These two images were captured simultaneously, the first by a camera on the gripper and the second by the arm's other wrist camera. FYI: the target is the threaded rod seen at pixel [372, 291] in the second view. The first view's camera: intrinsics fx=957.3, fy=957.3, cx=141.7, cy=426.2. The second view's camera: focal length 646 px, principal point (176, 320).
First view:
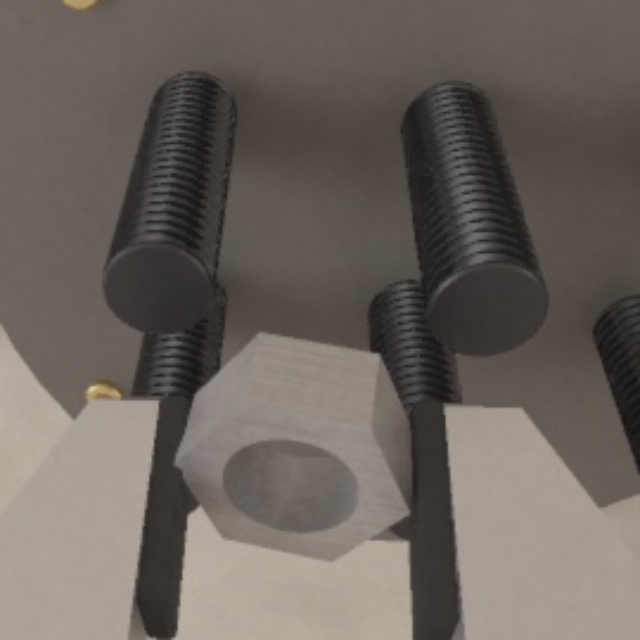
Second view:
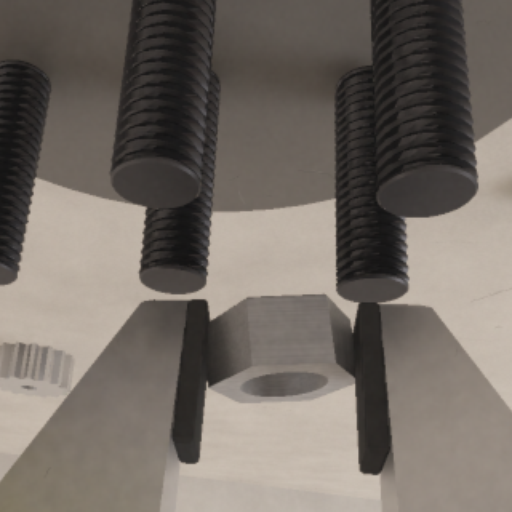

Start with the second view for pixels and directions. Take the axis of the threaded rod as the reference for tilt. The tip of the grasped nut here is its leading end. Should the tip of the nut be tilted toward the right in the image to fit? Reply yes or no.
yes
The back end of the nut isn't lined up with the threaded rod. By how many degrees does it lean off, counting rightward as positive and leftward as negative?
+7°
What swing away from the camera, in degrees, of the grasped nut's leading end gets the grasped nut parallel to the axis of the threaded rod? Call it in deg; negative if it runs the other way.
-1
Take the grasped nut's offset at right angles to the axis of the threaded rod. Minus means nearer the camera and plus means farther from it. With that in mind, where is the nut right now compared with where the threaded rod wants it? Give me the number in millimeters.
-8.0 mm
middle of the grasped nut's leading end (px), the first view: (304, 413)
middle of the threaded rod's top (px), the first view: (156, 292)
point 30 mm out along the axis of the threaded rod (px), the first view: (99, 567)
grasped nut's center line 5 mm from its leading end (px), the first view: (296, 456)
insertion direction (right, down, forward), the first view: [0.13, -0.68, 0.72]
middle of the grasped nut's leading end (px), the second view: (277, 320)
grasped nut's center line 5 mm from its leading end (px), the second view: (281, 357)
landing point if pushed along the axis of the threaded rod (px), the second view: (278, 268)
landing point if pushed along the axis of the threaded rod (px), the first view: (305, 358)
